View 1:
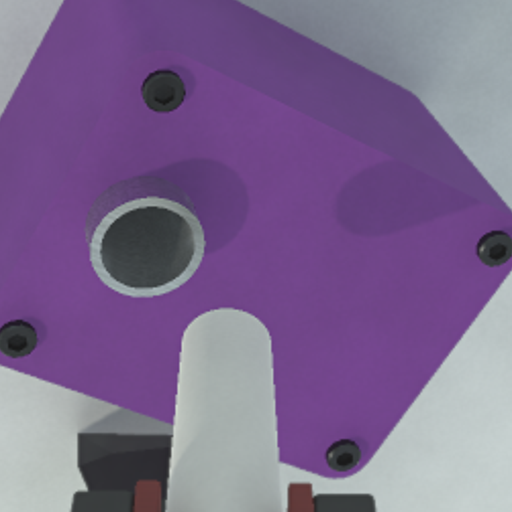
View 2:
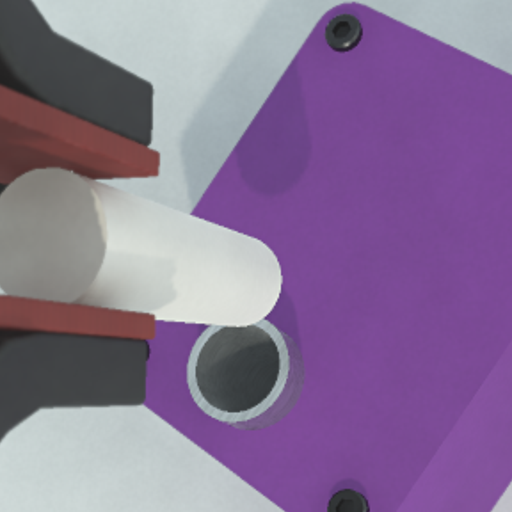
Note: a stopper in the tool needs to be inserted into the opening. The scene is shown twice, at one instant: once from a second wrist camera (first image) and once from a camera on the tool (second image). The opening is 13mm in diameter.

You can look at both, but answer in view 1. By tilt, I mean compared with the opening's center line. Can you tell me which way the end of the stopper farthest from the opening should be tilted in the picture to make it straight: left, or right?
Right
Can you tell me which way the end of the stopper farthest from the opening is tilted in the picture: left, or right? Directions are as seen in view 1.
Left
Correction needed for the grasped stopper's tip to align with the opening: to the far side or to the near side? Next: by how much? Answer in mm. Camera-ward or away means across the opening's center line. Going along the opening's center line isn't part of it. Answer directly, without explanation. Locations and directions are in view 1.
Near side, 8.1 mm
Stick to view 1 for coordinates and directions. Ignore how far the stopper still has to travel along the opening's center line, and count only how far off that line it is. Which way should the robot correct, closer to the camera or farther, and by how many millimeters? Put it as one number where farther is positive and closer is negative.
-8.1 mm
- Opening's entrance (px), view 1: (148, 248)
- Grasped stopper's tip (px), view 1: (226, 345)
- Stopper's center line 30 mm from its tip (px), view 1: (224, 503)
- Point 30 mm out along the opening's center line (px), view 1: (186, 375)
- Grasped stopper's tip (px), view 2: (239, 281)
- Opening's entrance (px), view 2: (237, 367)
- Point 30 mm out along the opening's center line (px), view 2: (134, 309)
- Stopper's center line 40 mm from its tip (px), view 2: (66, 243)
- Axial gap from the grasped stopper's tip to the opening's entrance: 15.9 mm
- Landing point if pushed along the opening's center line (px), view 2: (284, 314)
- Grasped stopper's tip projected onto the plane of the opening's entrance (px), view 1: (203, 282)
